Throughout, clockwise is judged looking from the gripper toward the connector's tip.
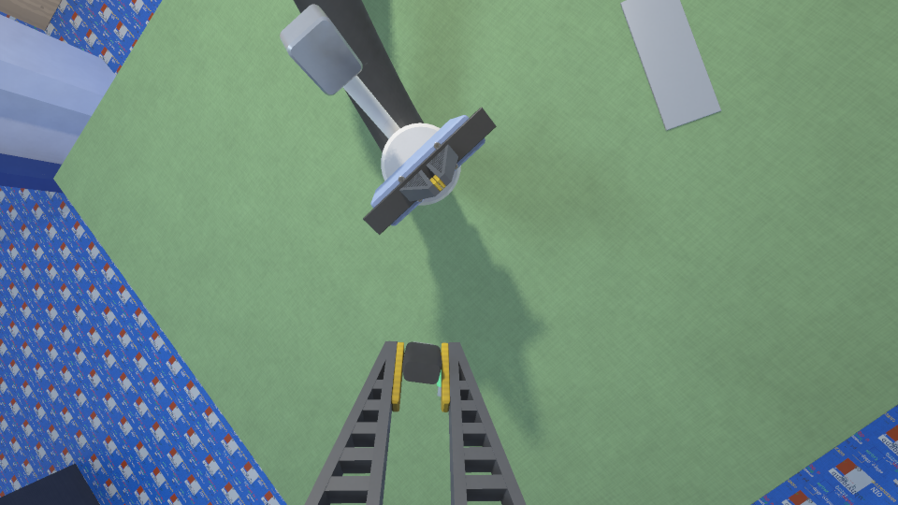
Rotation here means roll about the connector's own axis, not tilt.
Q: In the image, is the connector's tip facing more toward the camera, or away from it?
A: away
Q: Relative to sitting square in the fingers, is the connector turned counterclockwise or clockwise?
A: clockwise
